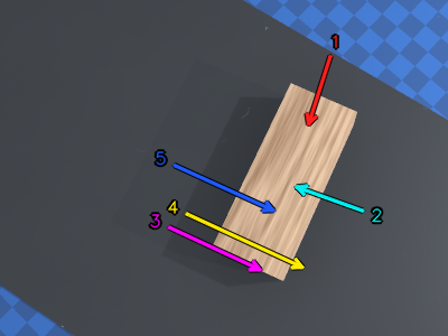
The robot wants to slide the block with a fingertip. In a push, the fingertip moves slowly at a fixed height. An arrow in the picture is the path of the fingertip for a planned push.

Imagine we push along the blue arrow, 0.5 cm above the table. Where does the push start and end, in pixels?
From [174, 165] to [273, 210]

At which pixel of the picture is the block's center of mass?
[287, 182]

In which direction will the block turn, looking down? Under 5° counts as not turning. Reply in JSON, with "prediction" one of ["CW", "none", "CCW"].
{"prediction": "CCW"}
